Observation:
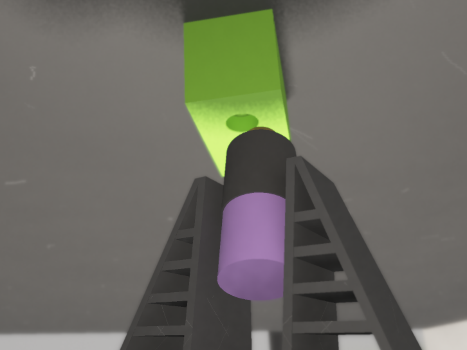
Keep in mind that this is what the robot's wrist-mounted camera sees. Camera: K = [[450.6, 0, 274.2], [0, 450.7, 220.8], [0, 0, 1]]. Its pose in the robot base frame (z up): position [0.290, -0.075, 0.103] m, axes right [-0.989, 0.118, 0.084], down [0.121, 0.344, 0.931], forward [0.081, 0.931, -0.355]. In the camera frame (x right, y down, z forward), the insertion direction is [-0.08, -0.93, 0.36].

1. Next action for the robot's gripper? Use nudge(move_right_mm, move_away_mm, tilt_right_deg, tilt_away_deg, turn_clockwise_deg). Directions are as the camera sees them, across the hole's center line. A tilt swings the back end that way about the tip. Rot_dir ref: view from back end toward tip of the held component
nudge(-4.8, 17.9, 5, 17, 0)

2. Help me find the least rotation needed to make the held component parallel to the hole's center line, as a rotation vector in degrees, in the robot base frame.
[-17, -2, 0]

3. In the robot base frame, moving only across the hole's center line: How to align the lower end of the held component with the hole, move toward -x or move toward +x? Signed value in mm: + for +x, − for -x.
7.0

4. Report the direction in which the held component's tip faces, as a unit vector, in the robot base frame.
[-0.04, 0.29, -0.96]

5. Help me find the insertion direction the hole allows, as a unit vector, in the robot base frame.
[0.00, 0.00, -1.00]

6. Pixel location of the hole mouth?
[242, 123]

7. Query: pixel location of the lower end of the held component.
[261, 140]

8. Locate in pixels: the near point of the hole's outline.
[241, 114]

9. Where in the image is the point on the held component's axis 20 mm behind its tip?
[260, 202]

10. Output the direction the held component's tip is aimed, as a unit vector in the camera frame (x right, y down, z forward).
[0.00, -0.79, 0.61]

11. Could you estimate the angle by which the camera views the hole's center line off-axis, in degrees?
56.7°

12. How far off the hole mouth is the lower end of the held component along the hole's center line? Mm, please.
16.9 mm

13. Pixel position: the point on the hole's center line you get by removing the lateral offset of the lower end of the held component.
[245, 174]

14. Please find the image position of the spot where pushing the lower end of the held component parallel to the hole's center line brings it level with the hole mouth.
[256, 83]

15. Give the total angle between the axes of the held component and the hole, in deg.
17.2°
